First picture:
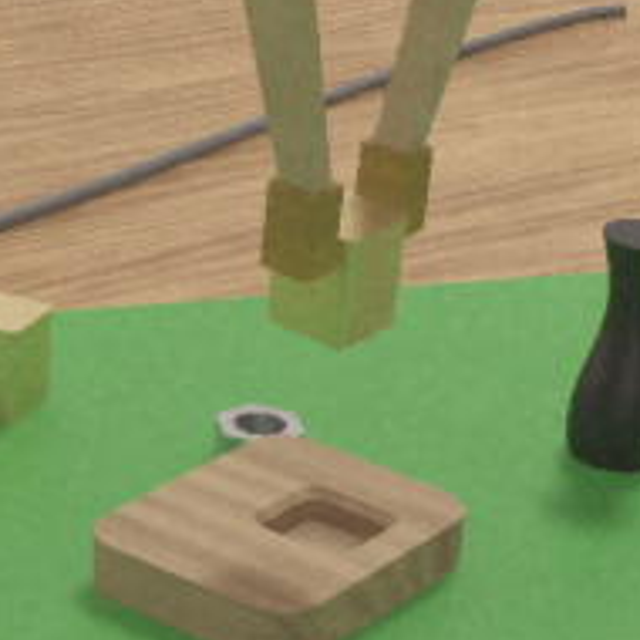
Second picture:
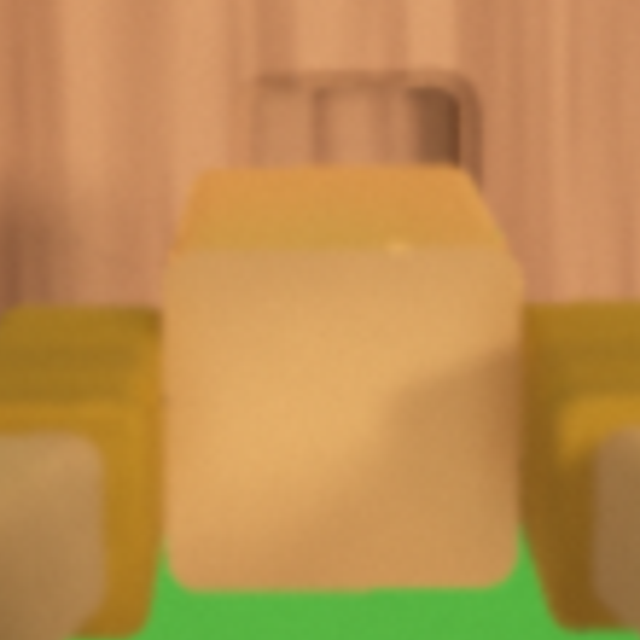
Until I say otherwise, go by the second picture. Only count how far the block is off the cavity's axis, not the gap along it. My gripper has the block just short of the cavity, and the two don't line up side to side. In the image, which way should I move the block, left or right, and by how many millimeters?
Right, 5.2 mm
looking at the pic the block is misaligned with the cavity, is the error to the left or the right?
to the left
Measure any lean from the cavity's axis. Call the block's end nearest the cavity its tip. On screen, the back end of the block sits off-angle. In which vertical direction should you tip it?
Up
